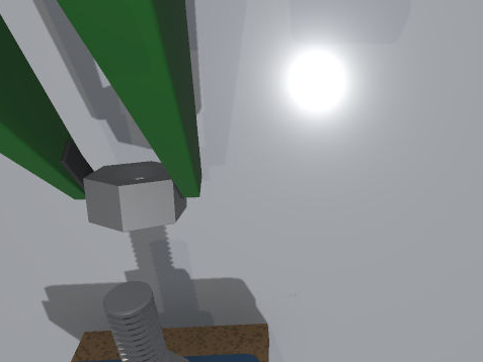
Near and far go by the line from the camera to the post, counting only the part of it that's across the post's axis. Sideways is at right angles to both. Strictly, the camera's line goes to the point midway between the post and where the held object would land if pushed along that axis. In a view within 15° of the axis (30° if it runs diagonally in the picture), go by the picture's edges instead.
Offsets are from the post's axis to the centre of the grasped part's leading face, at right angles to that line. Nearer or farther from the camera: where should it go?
nearer
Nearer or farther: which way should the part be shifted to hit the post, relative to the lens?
Nearer
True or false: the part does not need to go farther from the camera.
True
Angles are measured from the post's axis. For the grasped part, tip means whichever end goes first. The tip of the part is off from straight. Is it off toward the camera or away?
toward
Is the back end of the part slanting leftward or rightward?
It slants rightward.
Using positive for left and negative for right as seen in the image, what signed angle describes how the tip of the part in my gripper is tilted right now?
8°
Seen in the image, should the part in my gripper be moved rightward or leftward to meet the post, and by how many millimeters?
Leftward, 12.1 mm
